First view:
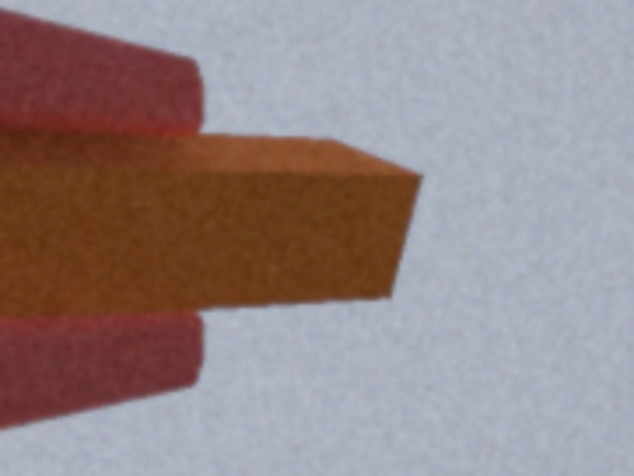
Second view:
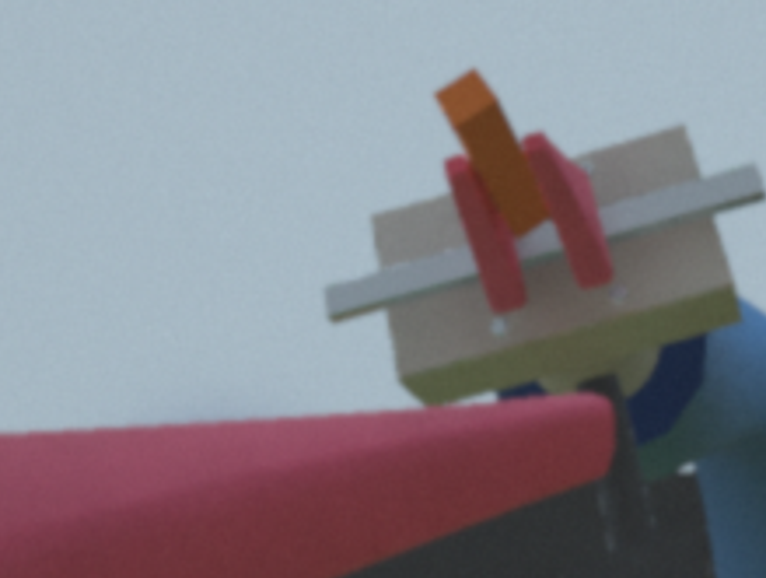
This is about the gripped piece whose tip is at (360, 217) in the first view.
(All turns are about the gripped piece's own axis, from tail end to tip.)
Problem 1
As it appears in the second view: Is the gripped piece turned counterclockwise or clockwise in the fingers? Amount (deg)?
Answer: counterclockwise, 20 deg

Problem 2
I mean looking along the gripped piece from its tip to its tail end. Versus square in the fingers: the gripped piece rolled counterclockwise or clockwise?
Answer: counterclockwise

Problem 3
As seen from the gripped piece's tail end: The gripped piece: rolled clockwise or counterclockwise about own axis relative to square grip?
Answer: clockwise
